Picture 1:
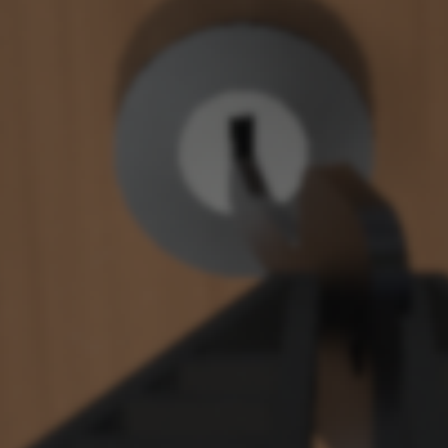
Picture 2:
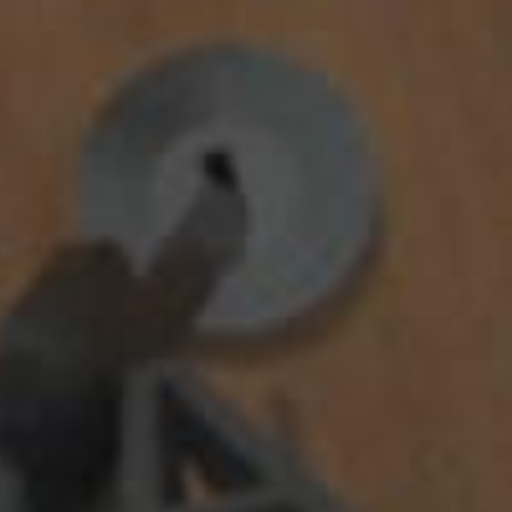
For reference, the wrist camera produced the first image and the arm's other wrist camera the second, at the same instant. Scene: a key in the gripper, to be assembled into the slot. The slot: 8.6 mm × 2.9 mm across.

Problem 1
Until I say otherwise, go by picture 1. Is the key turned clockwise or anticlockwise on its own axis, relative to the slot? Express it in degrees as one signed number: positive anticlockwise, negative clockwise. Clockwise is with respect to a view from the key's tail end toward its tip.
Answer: -2
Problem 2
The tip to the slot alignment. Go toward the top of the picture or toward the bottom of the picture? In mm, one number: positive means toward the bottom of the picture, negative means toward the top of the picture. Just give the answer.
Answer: -0.7
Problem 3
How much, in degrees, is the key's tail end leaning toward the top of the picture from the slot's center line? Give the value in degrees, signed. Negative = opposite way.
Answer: -1
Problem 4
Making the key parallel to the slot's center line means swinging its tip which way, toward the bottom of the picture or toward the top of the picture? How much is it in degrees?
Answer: down, 1°
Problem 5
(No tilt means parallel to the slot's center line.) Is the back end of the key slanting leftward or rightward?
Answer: It slants rightward.
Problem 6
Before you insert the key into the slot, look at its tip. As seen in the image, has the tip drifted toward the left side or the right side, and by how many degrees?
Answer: The left side, 15 degrees
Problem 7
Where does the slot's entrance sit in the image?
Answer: [243, 153]
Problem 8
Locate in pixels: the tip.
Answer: [238, 182]
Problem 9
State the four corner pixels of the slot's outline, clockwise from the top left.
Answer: [228, 115], [254, 114], [257, 191], [231, 192]
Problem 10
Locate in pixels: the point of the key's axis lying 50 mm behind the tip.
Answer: [367, 344]
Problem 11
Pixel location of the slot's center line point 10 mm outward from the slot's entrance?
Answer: [238, 177]
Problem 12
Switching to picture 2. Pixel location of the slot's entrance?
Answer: [225, 191]
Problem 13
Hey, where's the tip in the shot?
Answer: [229, 216]
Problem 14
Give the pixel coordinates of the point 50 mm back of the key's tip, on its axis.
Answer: [77, 471]
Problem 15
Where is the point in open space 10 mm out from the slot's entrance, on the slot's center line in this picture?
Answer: [231, 225]
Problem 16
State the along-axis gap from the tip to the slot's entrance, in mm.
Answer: 9.6 mm
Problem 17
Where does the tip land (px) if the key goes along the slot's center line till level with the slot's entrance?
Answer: [223, 184]
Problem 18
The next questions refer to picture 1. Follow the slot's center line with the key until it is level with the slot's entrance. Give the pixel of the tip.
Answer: [243, 160]
